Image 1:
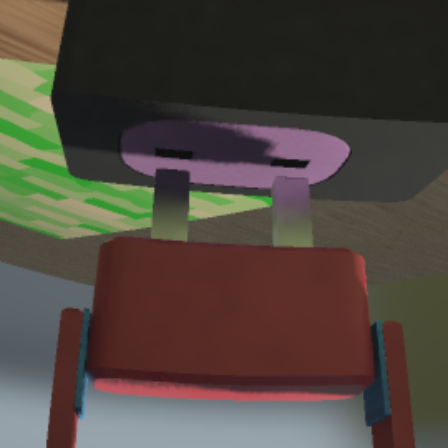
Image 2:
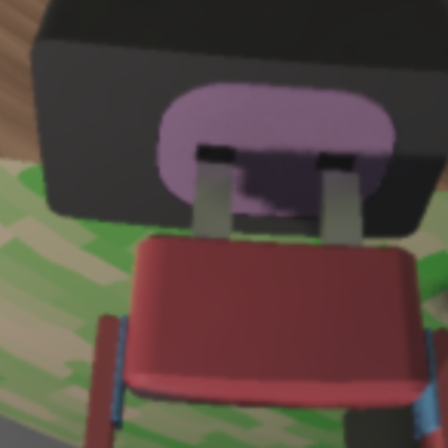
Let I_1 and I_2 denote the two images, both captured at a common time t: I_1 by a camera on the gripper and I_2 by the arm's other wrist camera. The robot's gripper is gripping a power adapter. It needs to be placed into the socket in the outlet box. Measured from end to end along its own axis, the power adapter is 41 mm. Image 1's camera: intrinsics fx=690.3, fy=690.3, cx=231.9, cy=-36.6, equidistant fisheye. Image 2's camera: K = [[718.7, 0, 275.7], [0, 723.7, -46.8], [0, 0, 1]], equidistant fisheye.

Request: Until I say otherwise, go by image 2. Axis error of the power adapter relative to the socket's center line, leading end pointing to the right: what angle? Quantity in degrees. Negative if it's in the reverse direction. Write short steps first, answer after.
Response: Leading end at [277, 171]
30 mm back along its center line: [277, 334]
If it were straight, that would be at [284, 318]
The difference has a component of 8.8 px to the left
At about 6.62 px/mm, that's 8.8 / 6.62 = 1.3 mm
Its back end leans asin(1.3 / 30) = 2° that way, so its leading end points to the right
=> 2

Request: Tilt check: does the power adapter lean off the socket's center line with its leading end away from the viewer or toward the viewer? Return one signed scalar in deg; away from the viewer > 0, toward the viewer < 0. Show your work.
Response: Leading end at [277, 171]
30 mm back along its center line: [277, 334]
If it were straight, that would be at [284, 318]
The difference has a component of 18.5 px away from the viewer
At about 3.13 px/mm, that's 18.5 / 3.13 = 5.9 mm
Its back end leans asin(5.9 / 30) = 11° that way, so its leading end points toward the viewer
=> -11

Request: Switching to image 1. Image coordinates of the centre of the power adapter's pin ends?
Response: [231, 177]

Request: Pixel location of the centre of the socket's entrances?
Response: [232, 159]

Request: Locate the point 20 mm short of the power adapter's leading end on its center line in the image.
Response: [231, 276]

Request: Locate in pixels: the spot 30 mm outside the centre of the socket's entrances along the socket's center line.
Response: [225, 317]

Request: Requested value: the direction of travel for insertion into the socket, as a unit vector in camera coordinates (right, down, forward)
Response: [0.04, -0.81, 0.59]

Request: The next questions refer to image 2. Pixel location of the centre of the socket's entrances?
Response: [276, 158]

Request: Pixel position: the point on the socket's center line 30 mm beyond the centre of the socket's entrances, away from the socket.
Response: [283, 300]

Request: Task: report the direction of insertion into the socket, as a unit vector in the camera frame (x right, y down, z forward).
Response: [-0.04, -0.51, 0.86]

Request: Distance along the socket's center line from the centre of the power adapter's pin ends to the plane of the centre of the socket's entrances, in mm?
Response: 3.6 mm

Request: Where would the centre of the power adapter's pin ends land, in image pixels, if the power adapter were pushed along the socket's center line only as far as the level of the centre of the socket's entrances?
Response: [276, 156]

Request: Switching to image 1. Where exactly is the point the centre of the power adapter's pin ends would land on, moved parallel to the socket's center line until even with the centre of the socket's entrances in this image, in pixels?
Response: [232, 159]
